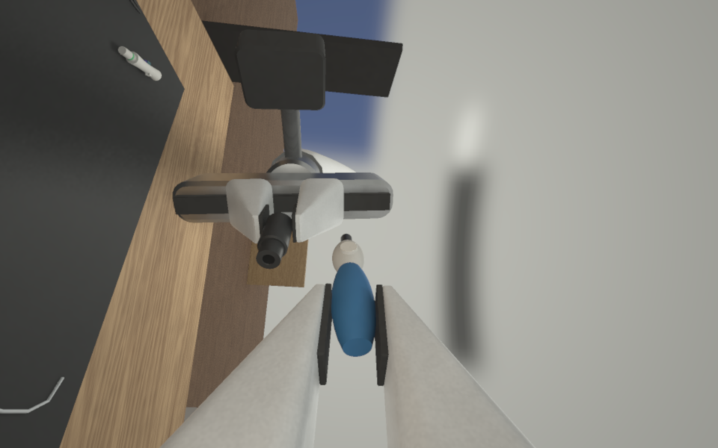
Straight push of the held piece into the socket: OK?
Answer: Not yet. Tilt the held piece's tail end 3° left, pivoting on its tip. Shift the held piece 29 mm left and 17 mm away from the camera. Then push it straight in.

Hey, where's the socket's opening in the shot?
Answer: (268, 259)

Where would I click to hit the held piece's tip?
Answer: (346, 237)

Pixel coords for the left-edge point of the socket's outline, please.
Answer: (262, 258)

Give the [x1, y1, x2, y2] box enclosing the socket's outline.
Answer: [262, 254, 274, 264]

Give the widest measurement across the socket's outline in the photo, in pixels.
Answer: 13 px

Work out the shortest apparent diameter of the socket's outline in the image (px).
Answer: 9 px

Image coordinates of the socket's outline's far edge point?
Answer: (268, 264)

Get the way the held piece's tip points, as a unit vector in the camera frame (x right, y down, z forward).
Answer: [-0.09, -0.54, 0.84]

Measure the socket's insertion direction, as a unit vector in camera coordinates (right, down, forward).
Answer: [-0.04, -0.54, 0.84]

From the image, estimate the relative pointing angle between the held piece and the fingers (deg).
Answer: 6°

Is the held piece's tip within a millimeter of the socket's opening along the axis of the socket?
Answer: Yes

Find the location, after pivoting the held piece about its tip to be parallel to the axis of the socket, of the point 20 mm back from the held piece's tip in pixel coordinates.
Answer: (346, 271)

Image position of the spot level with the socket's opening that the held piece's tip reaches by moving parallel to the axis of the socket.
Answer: (346, 236)

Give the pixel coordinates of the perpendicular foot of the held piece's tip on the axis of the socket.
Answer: (268, 260)

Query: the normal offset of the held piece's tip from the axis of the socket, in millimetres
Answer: 34 mm
